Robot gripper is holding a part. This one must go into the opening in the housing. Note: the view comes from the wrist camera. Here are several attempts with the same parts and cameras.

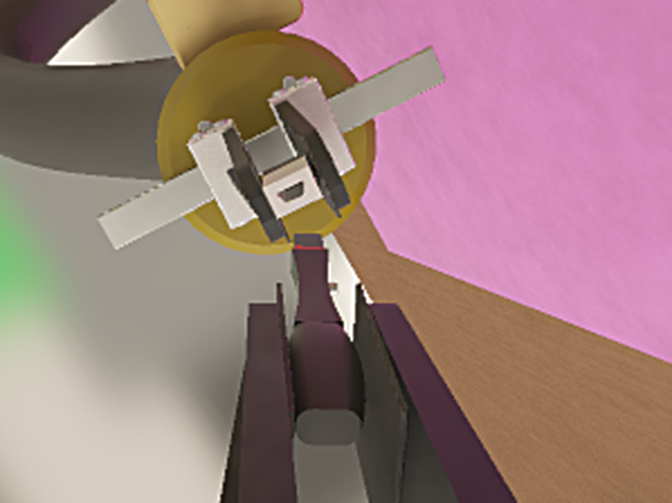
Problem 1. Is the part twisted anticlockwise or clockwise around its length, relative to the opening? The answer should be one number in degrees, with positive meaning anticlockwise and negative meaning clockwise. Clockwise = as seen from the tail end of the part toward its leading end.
-27
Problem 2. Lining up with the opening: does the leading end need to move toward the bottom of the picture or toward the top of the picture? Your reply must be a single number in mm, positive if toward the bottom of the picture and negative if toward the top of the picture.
-5.5
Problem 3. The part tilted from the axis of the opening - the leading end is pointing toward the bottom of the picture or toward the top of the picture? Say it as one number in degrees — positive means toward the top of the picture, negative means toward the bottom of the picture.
2
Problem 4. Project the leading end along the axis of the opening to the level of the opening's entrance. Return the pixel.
(302, 215)
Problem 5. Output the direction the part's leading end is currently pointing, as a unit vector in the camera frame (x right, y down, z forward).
[0.02, -0.37, 0.93]

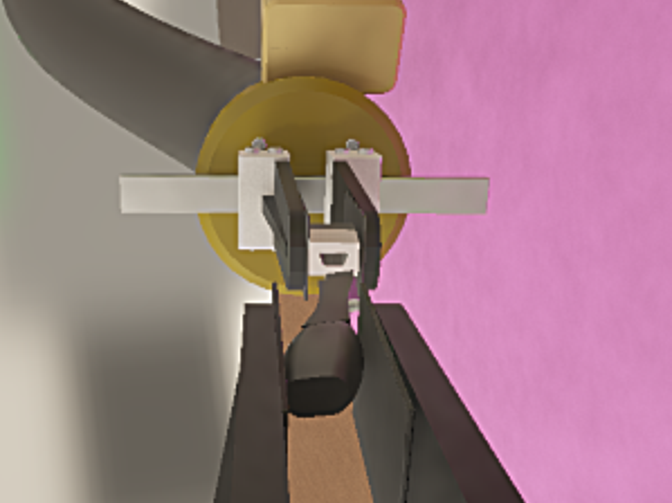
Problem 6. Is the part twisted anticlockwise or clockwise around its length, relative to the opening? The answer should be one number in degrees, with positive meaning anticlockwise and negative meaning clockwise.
10
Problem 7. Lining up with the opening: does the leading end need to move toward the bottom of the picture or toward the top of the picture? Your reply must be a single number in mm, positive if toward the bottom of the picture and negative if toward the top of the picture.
1.4
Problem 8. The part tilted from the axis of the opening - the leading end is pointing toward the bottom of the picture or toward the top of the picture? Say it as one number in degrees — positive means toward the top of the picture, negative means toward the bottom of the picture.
-5
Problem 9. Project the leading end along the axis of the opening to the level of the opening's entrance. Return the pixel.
(337, 253)
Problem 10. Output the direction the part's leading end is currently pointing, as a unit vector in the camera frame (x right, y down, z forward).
[0.13, -0.23, 0.97]
